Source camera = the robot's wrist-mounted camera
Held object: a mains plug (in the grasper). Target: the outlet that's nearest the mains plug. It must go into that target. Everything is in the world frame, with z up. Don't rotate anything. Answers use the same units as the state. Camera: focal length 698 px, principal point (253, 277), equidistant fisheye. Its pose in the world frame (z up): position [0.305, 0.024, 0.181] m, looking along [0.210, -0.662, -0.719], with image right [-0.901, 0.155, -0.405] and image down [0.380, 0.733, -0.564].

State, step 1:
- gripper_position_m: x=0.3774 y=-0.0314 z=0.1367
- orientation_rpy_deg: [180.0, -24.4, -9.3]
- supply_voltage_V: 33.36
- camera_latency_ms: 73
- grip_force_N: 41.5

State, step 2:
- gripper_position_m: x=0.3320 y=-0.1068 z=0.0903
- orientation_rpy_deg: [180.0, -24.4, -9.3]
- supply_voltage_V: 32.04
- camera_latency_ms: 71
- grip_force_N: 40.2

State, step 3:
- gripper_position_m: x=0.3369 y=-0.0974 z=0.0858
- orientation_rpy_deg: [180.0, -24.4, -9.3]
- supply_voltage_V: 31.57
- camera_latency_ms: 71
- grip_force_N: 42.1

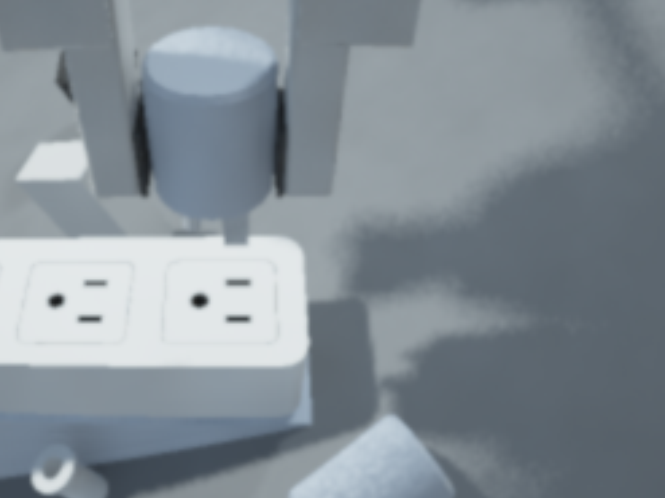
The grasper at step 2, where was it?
x=0.3320 y=-0.1068 z=0.0903
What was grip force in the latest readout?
42.1 N
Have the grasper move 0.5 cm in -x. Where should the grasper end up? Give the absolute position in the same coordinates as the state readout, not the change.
x=0.3319 y=-0.0974 z=0.0858
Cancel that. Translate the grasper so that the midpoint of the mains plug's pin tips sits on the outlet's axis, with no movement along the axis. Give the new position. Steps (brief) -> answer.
Now at x=0.3369 y=-0.0974 z=0.0858
Move by x=0.0001 y=0.0001 z=0.0000
x: 0.3369 + 0.0001 = 0.3370
y: -0.0974 + 0.0001 = -0.0973
z: 0.0858 + 0.0000 = 0.0858
=> x=0.3370 y=-0.0973 z=0.0858
